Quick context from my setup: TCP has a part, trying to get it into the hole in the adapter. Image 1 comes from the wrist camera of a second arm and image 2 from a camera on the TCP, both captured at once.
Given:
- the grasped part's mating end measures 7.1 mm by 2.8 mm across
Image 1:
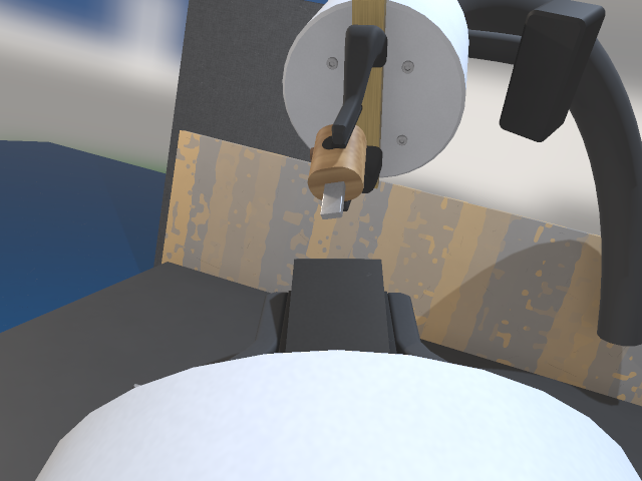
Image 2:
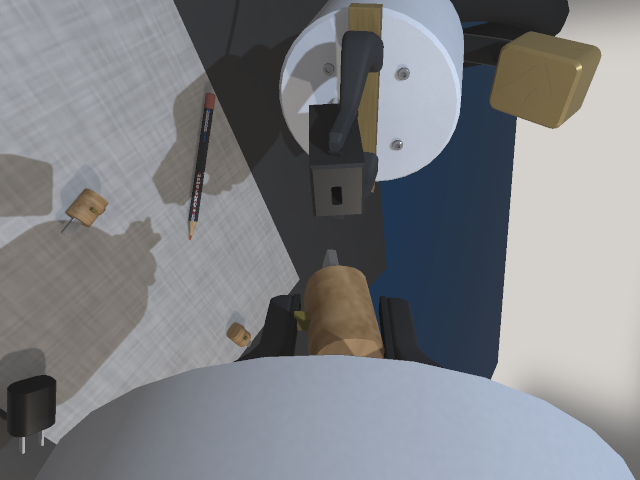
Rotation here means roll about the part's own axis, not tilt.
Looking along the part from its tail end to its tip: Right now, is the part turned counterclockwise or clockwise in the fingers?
clockwise
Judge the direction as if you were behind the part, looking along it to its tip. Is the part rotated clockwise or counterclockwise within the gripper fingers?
clockwise
